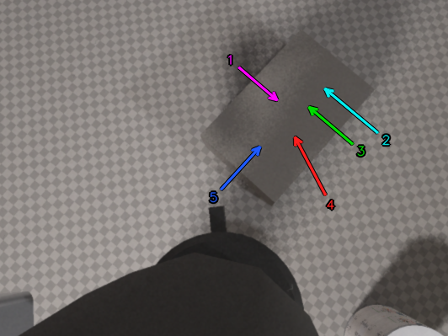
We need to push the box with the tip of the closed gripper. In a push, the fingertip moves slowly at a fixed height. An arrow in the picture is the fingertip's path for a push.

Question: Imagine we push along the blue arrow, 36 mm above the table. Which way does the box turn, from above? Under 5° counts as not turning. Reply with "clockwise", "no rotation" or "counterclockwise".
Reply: no rotation
